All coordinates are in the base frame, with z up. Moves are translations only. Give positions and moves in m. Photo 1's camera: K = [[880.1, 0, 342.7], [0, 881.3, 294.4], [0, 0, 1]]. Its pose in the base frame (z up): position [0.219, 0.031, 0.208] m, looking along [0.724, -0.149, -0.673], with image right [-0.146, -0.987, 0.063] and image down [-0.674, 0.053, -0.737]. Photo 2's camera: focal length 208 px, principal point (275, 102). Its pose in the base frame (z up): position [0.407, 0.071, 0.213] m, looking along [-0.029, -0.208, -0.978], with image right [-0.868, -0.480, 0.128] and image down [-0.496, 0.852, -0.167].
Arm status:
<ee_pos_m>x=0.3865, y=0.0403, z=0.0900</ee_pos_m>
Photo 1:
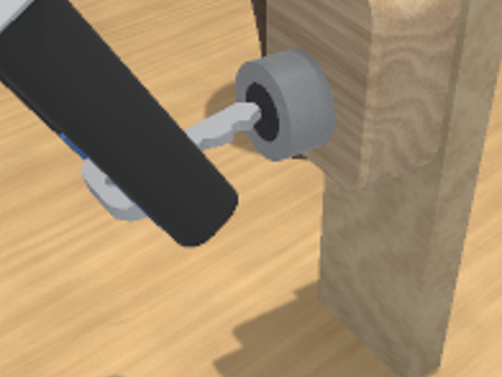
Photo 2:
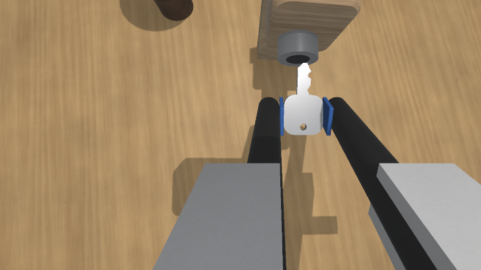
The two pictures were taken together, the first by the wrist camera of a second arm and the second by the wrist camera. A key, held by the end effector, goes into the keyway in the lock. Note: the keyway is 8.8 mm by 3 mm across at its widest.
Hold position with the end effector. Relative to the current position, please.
x=0.0000, y=0.0000, z=0.0000
